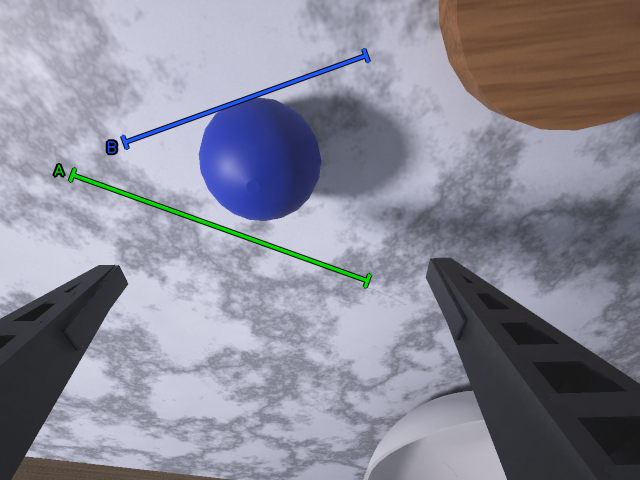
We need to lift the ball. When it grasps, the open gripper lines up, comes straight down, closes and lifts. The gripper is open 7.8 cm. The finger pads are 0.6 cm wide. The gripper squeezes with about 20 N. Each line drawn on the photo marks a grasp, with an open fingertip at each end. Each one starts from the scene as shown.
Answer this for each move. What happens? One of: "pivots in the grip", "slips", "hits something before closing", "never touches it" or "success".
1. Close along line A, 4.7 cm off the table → never touches it
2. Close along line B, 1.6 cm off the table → slips
